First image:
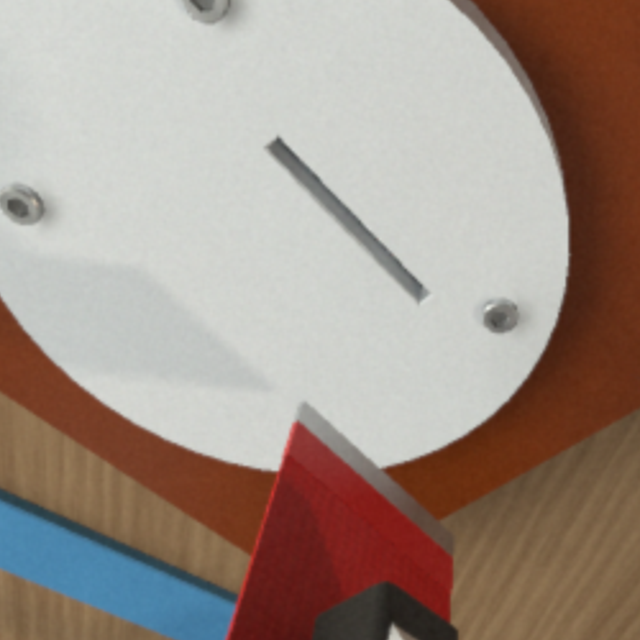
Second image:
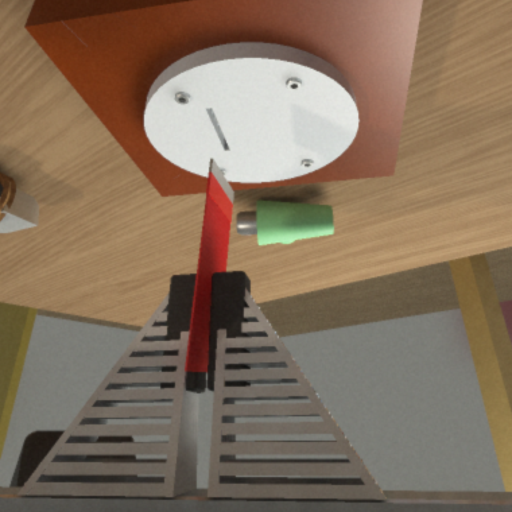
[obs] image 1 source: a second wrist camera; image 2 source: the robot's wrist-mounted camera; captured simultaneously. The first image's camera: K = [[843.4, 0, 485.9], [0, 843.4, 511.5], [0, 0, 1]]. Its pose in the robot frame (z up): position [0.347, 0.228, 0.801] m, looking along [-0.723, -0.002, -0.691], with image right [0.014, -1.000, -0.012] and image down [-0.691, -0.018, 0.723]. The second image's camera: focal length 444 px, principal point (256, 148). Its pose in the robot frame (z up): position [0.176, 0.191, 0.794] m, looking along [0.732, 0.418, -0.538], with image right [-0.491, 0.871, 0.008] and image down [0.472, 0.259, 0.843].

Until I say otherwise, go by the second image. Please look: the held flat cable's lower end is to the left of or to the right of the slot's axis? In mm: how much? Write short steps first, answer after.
Tip at (223, 176), slot at (218, 131)
Gap along the axis ≈ 27.5 mm
Pushed straight in, it lands at (225, 102)
Its miss has a component of 6.3 px to the right
Scale that way ≈ 2.94 px/mm
Offset = 6.3 / 2.94 = 2.1 mm
So: right, 2.1 mm
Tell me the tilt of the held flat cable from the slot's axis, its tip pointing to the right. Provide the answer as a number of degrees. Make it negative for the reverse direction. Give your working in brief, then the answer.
Tip at (223, 176)
50 mm back along its center line: (202, 366)
If it were straight, that would be at (216, 365)
The difference has a component of 13.8 px to the left
At about 4.24 px/mm, that's 13.8 / 4.24 = 3.3 mm
Its rear end leans asin(3.3 / 50) = 4° that way, so its tip points to the right
So: +4
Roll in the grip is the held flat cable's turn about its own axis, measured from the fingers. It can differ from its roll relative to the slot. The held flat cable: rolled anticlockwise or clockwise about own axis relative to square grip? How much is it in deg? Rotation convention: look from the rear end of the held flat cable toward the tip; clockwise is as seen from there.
0 deg
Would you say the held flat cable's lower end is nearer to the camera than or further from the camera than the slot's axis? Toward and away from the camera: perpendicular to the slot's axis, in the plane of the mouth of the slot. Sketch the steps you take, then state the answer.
The second image: tip at (223, 176), slot at (218, 131)
The first image: tip at (381, 473), slot at (354, 227)
Let g be the gap along the axis, d the offset away from the second image's camera, and s the offset to the right in the second image
s ≈ 2.1 mm
In the second image it looks 13.2 mm out along the axis: 0.82 g + 0.57 d = 13.2
In the first image it looks 25.2 mm out along the axis: 0.48 g - 0.65 d + 0.59 s = 25.2
Solving: g = 27.6 mm, d = -16.5 mm
So: nearer
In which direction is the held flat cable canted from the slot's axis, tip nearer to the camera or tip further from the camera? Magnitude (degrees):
nearer, 6 deg
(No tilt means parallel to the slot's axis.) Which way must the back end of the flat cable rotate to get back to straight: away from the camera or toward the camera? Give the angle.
Toward the camera, 6°
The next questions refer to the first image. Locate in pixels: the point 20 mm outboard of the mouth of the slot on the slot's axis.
(332, 317)
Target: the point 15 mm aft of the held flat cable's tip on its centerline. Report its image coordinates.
(367, 562)
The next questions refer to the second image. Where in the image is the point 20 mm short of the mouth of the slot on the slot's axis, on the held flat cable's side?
(216, 180)
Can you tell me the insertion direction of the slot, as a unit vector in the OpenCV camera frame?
[-0.01, -0.84, 0.54]
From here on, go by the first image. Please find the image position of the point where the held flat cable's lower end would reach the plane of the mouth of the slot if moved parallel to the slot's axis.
(401, 335)
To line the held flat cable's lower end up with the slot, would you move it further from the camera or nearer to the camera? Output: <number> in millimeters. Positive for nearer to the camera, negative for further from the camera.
+14.3
